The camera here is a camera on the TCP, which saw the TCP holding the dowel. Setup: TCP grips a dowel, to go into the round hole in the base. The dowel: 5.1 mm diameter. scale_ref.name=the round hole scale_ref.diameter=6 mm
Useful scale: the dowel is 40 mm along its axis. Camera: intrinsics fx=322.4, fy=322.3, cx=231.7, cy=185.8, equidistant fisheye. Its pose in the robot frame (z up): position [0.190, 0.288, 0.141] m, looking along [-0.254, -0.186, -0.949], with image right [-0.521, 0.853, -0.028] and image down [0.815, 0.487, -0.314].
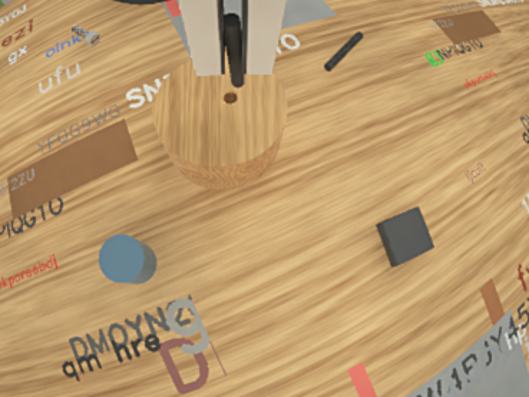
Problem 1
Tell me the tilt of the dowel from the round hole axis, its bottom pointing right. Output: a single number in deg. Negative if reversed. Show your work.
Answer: Bottom at [237, 81]
30 mm back along its center line: [232, 38]
If it were straight, that would be at [236, 24]
The difference has a component of 4.4 px left
At about 3.39 px/mm, that's 4.4 / 3.39 = 1.3 mm
Its top leans asin(1.3 / 30) = 2° that way, so its bottom points right
Answer: 2
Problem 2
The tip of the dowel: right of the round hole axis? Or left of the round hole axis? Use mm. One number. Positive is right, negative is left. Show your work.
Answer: Bottom at [237, 81], round hole at [230, 97]
Gap along the axis ≈ 13.7 mm
Pushed straight in, it lands at [238, 101]
Its miss has a component of 7.9 px right
Scale that way ≈ 2.42 px/mm
Offset = 7.9 / 2.42 = 3.3 mm
Answer: 3.3
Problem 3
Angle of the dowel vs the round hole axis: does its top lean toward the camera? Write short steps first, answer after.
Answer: If it were straight, the dowel would be seen about 37° from end-on
It's seen about 26° from end-on
Its top leans 37 - 26 = 11° toward the camera, so its bottom points away from the camera
Answer: Yes
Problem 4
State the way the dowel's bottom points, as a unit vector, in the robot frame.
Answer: [-0.19, -0.07, -0.98]
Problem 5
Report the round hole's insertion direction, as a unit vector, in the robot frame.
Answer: [0.00, 0.00, -1.00]
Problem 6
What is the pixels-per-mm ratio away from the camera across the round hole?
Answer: 2.0
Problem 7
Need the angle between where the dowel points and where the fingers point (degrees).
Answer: 15 degrees
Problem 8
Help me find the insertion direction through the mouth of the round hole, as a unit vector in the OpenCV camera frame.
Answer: [0.03, 0.31, 0.95]
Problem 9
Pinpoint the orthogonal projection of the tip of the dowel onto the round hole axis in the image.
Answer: [229, 77]
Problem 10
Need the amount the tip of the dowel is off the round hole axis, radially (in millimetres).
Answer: 4.1 mm
